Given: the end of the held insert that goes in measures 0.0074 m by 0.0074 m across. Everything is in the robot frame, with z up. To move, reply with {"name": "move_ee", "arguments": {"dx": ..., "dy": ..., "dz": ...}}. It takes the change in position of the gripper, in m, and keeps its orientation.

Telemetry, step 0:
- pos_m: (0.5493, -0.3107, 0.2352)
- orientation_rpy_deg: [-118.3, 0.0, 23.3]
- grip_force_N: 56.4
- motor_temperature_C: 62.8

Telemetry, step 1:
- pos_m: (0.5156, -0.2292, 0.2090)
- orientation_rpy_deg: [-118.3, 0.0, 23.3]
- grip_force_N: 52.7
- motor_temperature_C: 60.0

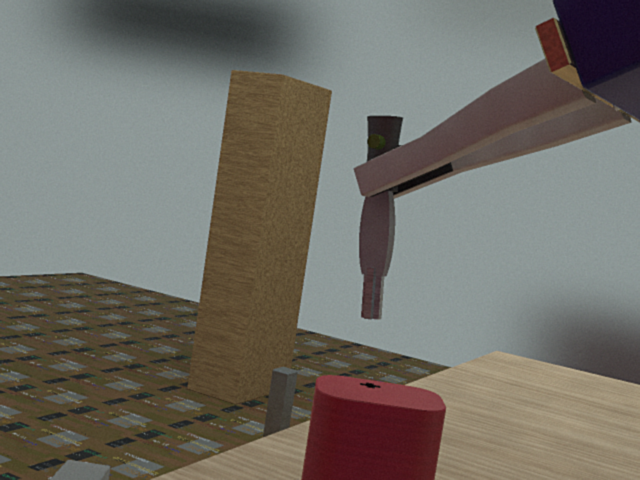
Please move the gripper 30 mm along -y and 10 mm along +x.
{"name": "move_ee", "arguments": {"dx": 0.0100, "dy": -0.0300, "dz": 0.0000}}
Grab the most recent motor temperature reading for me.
60.0 C
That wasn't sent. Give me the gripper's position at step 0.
(0.5493, -0.3107, 0.2352)
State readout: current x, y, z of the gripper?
(0.5156, -0.2292, 0.2090)
